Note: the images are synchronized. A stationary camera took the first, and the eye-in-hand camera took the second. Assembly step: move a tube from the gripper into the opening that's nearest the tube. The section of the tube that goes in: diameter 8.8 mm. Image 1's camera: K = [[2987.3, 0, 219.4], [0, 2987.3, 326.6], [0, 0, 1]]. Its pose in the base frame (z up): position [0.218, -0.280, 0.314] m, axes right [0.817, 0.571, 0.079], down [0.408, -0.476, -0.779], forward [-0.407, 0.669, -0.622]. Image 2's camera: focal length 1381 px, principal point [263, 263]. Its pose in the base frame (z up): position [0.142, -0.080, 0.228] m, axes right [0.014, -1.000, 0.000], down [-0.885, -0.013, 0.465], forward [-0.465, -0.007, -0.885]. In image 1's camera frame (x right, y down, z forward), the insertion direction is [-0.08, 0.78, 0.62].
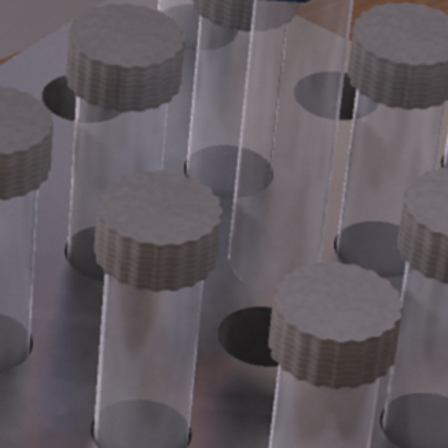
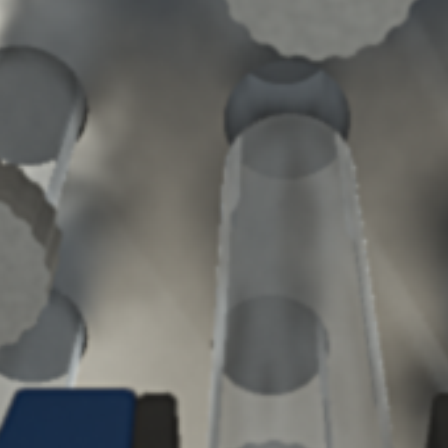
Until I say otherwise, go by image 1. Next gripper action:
It's lined up and straight, so push it straight in.
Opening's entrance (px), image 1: [265, 336]
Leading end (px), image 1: [273, 267]
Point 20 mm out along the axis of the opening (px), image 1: [284, 170]
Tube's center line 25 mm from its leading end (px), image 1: [298, 48]
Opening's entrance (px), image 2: [287, 121]
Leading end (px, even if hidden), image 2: [288, 168]
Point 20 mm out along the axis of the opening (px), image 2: [292, 243]
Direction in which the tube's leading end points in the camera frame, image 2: [0.00, -0.46, 0.89]
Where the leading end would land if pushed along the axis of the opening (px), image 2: [287, 121]
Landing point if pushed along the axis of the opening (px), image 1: [265, 336]
